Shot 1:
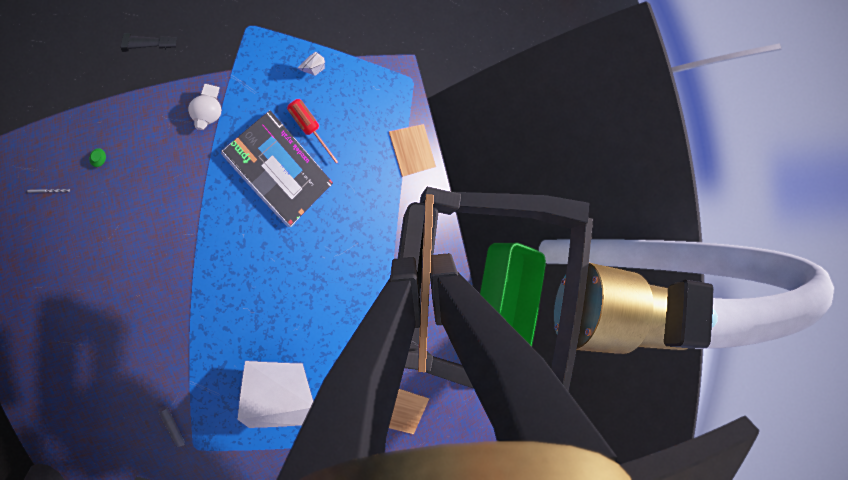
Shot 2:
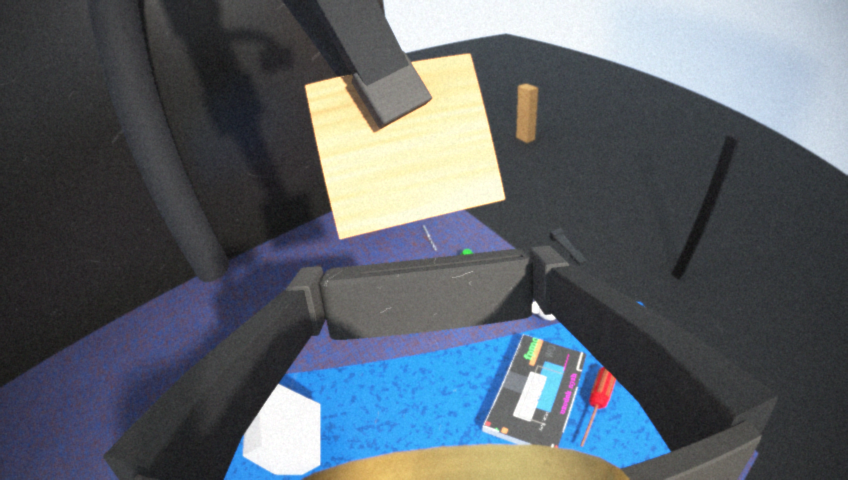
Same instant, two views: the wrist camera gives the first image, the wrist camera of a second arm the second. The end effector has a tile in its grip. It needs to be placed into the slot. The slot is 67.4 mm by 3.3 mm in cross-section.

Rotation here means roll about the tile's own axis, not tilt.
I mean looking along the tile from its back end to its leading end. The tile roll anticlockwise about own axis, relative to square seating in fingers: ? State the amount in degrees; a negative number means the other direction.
-8.2
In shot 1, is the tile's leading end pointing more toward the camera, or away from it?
away
